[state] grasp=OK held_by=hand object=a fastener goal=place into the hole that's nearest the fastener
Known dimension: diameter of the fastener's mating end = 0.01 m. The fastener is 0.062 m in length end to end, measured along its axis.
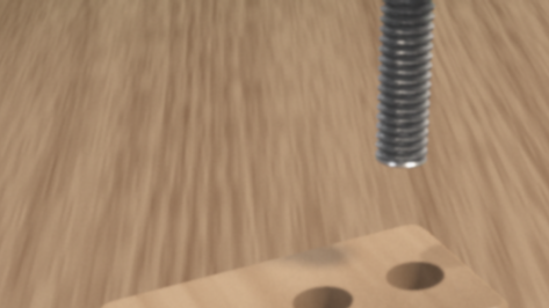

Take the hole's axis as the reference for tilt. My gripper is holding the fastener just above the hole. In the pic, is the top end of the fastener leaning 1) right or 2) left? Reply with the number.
1

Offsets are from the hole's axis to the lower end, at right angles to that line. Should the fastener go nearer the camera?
Yes

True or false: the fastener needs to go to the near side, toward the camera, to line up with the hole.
True

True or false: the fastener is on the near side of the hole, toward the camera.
False

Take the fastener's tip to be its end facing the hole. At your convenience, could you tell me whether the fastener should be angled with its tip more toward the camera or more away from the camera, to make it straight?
Away

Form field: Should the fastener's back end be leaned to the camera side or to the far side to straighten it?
The back end should be leaned 5° to the camera side.

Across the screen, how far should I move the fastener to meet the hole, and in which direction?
2 mm to the right

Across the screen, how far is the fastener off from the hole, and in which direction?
2 mm to the left
